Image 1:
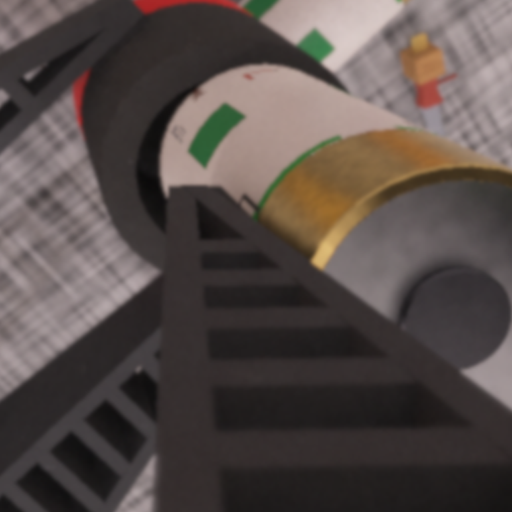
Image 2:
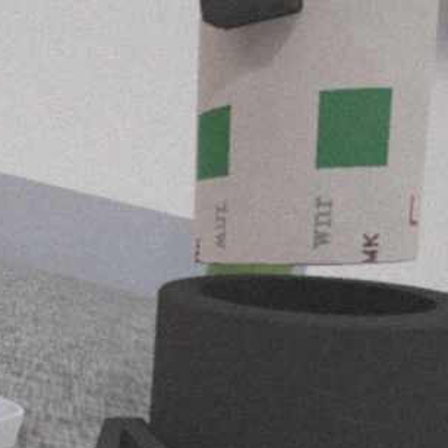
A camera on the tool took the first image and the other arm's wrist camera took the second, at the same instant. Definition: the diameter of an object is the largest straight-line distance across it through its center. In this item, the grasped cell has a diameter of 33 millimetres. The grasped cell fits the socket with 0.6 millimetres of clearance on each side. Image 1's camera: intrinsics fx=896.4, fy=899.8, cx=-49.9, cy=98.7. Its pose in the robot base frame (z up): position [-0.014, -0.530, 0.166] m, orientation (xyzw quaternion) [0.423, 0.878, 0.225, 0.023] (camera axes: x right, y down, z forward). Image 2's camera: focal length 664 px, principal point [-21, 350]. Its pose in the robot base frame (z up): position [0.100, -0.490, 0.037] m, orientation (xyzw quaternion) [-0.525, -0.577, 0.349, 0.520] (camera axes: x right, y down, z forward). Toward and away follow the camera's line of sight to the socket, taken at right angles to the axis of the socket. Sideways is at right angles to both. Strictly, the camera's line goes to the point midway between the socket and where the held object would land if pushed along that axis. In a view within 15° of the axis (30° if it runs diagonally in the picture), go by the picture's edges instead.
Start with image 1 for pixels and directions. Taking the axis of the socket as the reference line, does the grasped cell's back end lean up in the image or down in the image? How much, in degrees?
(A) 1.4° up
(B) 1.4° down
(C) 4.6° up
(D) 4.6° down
C

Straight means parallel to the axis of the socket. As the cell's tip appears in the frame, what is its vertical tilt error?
Tip tilted down

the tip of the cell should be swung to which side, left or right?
right

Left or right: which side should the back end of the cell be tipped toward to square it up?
Left

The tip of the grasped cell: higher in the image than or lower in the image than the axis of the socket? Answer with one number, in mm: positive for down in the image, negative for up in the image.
-3.4

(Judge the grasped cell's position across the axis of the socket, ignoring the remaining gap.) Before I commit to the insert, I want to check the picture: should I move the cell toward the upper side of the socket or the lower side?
Move it toward the lower side in the picture.
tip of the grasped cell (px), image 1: [256, 159]
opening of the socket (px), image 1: [232, 167]
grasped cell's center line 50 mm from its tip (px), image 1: [399, 274]
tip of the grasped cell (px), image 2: [297, 261]
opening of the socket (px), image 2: [310, 294]
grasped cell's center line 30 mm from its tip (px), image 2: [307, 69]
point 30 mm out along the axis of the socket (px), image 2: [335, 95]
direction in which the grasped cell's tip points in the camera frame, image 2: [0.03, 0.99, 0.17]
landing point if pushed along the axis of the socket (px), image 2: [294, 289]
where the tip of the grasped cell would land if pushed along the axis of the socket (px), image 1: [248, 150]

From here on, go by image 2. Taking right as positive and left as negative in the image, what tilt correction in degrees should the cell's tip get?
-3.6°

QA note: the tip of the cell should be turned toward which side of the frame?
Left

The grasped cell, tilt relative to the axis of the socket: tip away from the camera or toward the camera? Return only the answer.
toward
